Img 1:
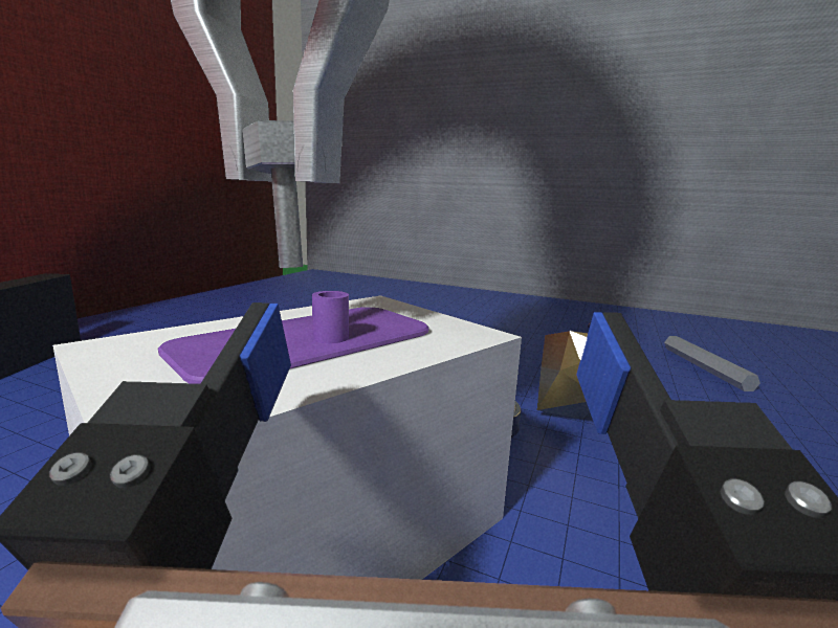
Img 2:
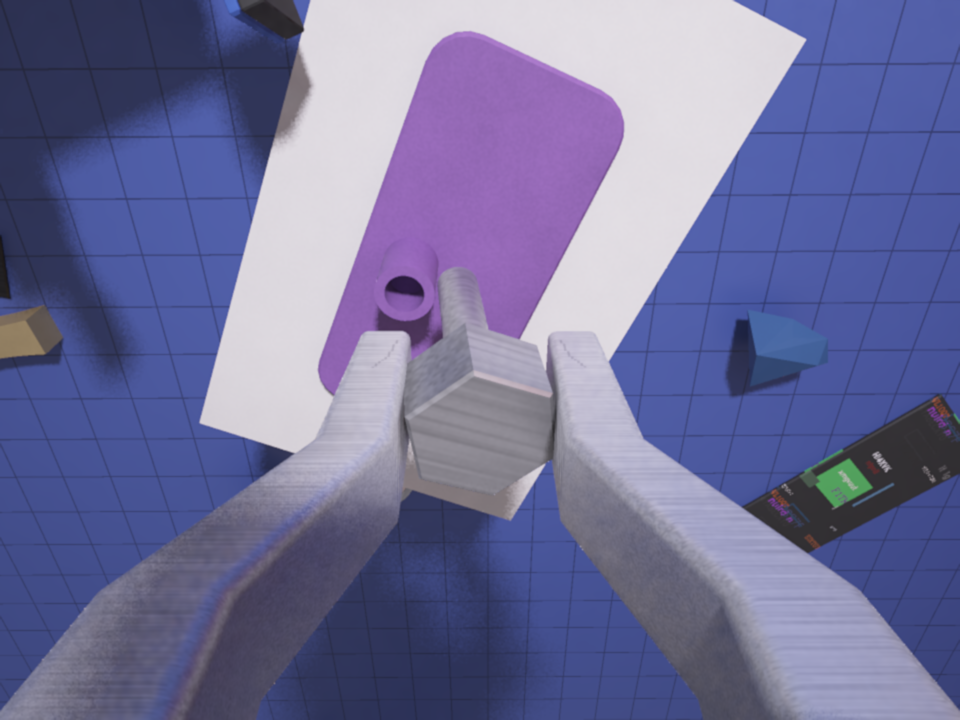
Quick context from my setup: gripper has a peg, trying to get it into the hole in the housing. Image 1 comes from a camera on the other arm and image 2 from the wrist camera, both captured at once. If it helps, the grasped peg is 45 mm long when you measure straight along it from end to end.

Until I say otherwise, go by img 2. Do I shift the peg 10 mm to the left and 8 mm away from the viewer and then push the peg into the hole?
Not yet. Tilt the peg's rear end 7° to the left and 2° toward the viewer, pivoting on its leading end. Then make that move, and guide it straight in.
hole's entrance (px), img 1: (330, 294)
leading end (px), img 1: (291, 266)
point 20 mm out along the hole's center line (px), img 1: (329, 236)
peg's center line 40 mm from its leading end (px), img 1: (281, 144)
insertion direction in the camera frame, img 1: [-0.04, 0.97, 0.26]
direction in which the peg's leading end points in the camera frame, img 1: [0.04, 0.99, 0.17]
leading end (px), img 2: (457, 285)
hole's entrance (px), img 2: (404, 294)
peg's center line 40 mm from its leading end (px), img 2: (480, 417)
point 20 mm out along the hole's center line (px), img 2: (394, 341)
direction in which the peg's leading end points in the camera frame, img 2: [-0.11, -0.56, 0.82]
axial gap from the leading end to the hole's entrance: 9 mm
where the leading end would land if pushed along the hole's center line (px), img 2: (458, 265)
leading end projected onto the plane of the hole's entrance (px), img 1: (292, 293)
